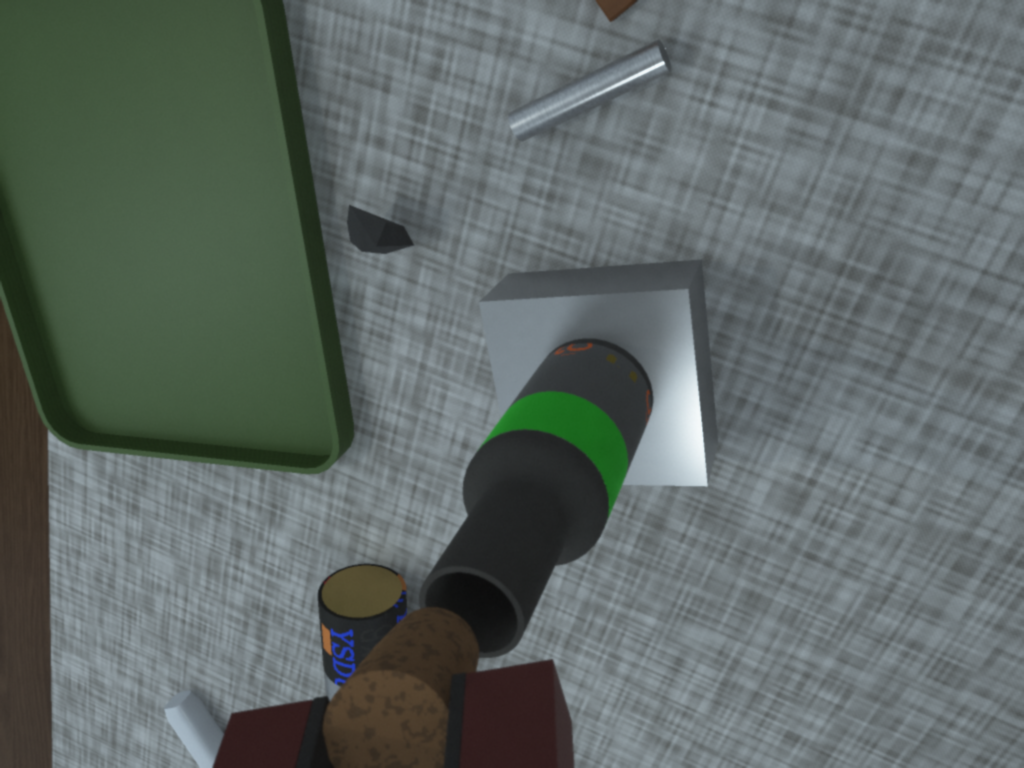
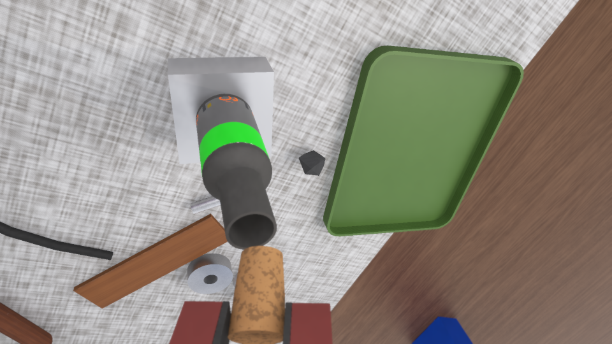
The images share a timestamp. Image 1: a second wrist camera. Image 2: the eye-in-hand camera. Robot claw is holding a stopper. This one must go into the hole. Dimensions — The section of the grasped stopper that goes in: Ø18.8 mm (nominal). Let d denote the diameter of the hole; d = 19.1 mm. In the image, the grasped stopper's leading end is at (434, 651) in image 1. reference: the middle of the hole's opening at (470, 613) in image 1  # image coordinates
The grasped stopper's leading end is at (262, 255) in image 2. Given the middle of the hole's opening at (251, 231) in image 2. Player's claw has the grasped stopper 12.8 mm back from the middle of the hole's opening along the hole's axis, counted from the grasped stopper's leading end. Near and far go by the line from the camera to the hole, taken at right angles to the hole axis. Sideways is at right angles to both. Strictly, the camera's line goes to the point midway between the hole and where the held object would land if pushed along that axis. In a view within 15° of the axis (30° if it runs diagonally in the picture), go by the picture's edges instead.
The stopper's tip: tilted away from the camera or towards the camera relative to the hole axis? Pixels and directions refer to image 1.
away
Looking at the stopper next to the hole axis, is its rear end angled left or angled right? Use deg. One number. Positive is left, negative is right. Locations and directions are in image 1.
-1
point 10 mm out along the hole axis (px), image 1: (451, 647)
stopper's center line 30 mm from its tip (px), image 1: (390, 731)
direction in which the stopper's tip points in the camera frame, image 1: [0.13, -0.10, 0.99]
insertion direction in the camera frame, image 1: [0.31, -0.41, 0.85]
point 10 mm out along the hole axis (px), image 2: (255, 248)
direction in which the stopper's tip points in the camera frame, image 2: [-0.01, -0.80, 0.60]
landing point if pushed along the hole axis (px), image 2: (256, 232)
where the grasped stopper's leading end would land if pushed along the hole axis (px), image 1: (459, 607)
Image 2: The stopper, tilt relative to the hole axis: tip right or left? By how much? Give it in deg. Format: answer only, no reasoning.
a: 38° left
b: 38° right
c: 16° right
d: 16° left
c
